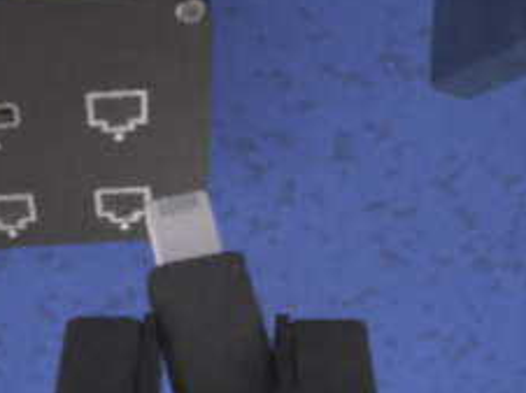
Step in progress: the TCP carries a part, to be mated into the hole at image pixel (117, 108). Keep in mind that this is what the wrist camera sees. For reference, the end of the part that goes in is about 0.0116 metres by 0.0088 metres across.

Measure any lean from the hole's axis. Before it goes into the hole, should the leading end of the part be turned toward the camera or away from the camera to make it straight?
away
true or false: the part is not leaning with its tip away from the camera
true
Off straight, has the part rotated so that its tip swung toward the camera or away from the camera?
Toward the camera
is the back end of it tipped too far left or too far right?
right
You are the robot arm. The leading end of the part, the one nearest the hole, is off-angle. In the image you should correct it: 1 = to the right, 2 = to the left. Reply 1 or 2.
1
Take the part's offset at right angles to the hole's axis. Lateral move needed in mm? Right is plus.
-11.7 mm
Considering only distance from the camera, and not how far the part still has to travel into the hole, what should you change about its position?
Move it farther from the camera
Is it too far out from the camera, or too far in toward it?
Too far in toward the camera, 6.9 mm.
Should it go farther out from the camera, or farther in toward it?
Farther out from the camera, 6.9 mm.
